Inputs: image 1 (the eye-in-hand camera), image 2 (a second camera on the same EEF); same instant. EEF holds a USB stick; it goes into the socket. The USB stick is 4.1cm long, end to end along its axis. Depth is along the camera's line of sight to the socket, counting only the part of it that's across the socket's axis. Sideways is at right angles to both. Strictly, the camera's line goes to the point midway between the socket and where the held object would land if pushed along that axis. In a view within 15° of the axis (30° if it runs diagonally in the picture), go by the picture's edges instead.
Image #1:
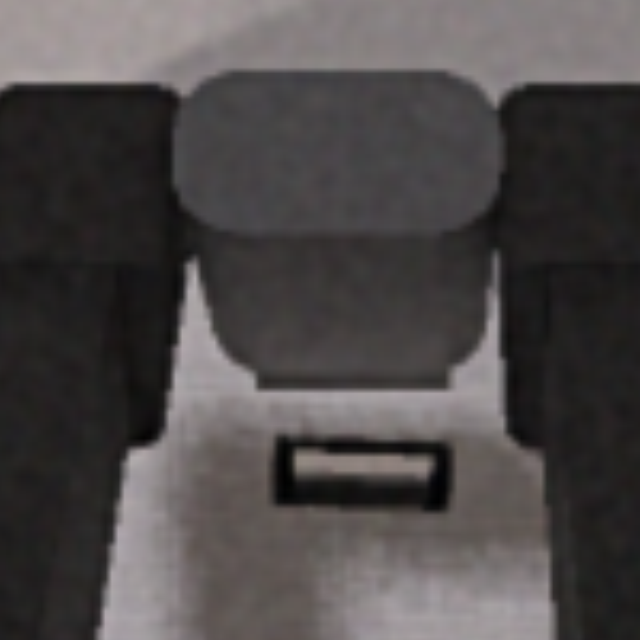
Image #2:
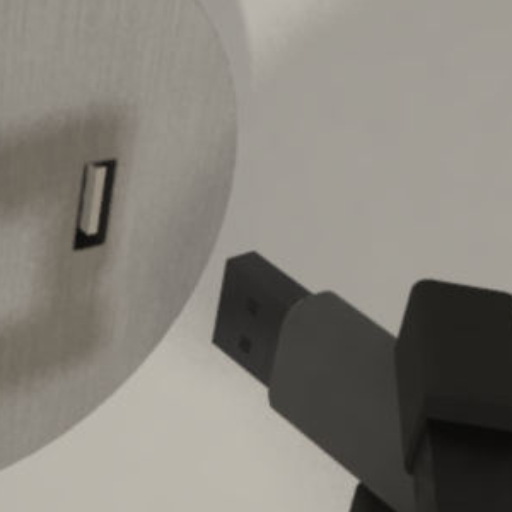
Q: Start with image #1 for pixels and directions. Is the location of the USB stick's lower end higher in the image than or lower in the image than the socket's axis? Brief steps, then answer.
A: Tip at (354,357), socket at (361,473)
Gap along the axis ≈ 24.5 mm
Pushed straight in, it lands at (361,441)
Its miss has a component of 32.1 px up in the image
Scale that way ≈ 13.94 px/mm
Offset = 32.1 / 13.94 = 2.3 mm
So: Higher
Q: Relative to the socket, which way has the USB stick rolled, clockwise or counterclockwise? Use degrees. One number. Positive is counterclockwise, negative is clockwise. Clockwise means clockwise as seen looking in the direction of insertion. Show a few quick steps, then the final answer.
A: Across its tip, its midline runs from (257,357) to (451,357)
Matched to the socket, that would run from (257,353) to (451,360)
So it's rolled about 2° counterclockwise
So: 2
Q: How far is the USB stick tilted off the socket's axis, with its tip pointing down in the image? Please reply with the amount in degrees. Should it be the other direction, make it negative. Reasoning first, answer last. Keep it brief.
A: Tip at (354,357)
30 mm back along its center line: (342,216)
If it were straight, that would be at (342,216)
The difference has a component of 0.0 px up in the image
At about 18.56 px/mm, that's 0.0 / 18.56 = 0.0 mm
Its tail end leans asin(0.0 / 30) = 0° that way
So: 0
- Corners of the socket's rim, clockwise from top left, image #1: (274,436), (451,443), (448,511), (271,504)
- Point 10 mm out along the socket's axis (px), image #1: (358,443)
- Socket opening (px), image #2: (94,205)
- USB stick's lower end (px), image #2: (231,296)
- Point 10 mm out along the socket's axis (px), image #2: (142,242)
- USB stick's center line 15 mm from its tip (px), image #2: (317,363)
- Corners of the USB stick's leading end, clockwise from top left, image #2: (224,257), (254,248), (238,332), (209,342)
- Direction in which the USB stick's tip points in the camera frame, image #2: [-0.69, -0.51, 0.52]
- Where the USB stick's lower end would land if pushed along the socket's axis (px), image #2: (109,201)
